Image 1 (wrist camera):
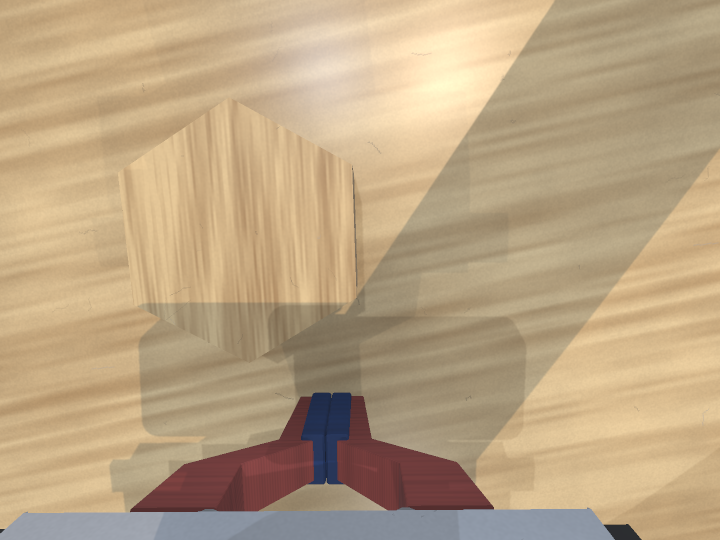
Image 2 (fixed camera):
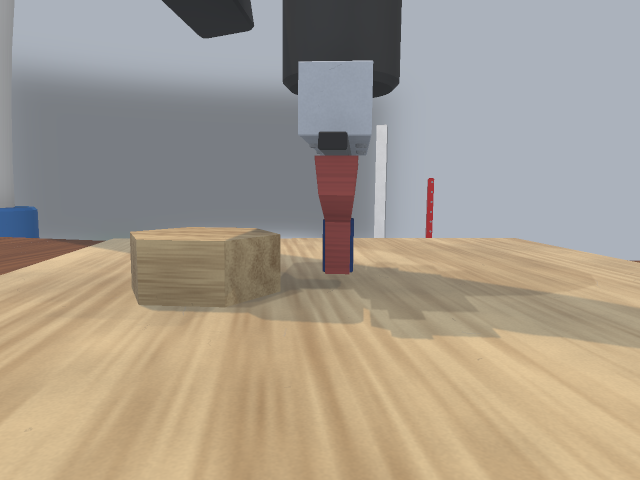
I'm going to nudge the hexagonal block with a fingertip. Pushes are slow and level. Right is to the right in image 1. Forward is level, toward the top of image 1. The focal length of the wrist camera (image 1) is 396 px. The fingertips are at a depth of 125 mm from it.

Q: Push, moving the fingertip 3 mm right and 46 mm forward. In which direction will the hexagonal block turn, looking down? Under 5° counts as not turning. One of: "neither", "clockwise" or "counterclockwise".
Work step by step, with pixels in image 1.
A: The push goes from [332, 412] to [342, 267].
In image 1, it goes mostly up.
The center of mass is at [253, 233]. Projected to the push's height, it's at [258, 232].
The push's line passes right of the center of mass.
Pushing up, right of the center of mass, turns it counterclockwise.
Answer: counterclockwise
